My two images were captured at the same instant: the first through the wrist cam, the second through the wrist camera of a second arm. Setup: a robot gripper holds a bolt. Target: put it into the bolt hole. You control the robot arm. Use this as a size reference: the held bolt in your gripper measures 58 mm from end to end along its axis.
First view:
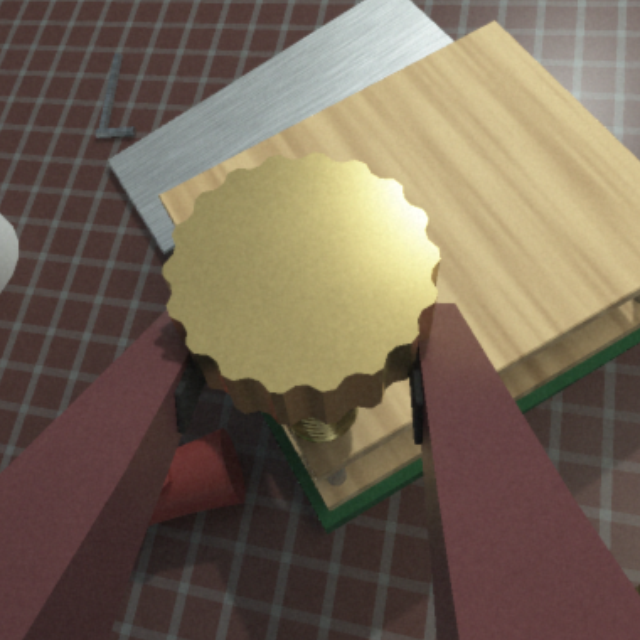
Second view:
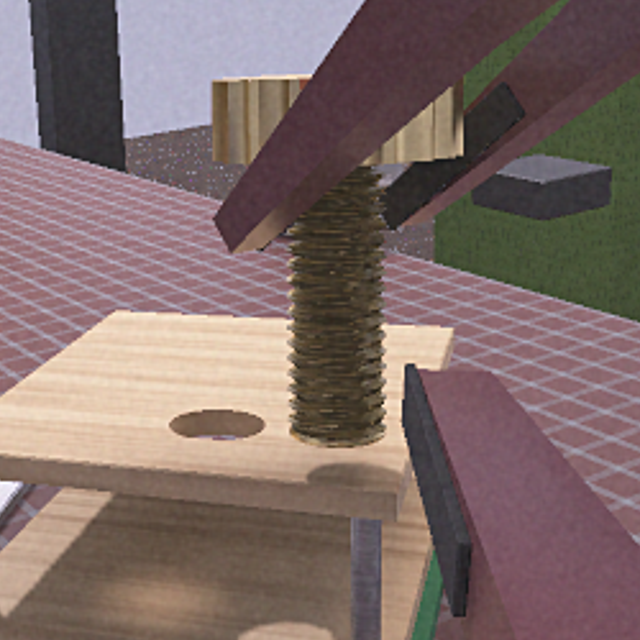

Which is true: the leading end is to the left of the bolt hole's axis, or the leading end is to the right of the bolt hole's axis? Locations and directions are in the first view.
left

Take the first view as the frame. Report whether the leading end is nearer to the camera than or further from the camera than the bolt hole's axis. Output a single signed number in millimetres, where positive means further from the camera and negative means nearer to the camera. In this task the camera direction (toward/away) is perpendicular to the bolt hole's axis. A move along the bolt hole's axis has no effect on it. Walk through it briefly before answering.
The first view: leading end at (319, 406), bolt hole at (331, 288)
The second view: leading end at (336, 434), bolt hole at (217, 424)
Let g be the gap along the axis, d the offset away from the first view's camera, and s the offset to the right in the first view
s ≈ -7.7 mm
In the first view it looks -23.2 mm out along the axis: 0.44 g + 0.89 d + 0.04 s = -23.2
In the second view it looks -1.8 mm out along the axis: 0.95 g + 0.18 d + 0.27 s = -1.8
Solving: g = 5.7 mm, d = -28.5 mm
Final answer: -28.5

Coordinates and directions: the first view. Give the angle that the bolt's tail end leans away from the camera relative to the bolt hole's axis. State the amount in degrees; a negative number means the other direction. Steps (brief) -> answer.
If it were straight, the bolt would be seen about 18° from end-on
It's seen about 20° from end-on
Its tail end leans 20 - 18 = 2° further from the camera, so its leading end points nearer to the camera
Final answer: 2

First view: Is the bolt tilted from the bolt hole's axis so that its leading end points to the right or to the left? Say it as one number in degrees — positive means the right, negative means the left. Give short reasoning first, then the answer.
Leading end at (319, 406)
50 mm back along its center line: (302, 289)
If it were straight, that would be at (290, 301)
The difference has a component of 14.5 px to the right
At about 6.81 px/mm, that's 14.5 / 6.81 = 2.1 mm
Its tail end leans asin(2.1 / 50) = 2° that way, so its leading end points to the left
Final answer: -2
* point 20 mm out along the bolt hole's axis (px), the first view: (324, 245)
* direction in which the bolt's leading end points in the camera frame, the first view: [0.11, 0.52, 0.85]
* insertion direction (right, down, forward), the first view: [0.14, 0.48, 0.87]
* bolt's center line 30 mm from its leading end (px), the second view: (335, 252)
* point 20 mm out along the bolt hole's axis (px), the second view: (215, 318)
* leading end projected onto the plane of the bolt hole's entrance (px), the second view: (336, 468)
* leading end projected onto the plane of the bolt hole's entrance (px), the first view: (322, 414)

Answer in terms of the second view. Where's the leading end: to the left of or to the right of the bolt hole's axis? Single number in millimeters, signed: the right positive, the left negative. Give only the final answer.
20.3
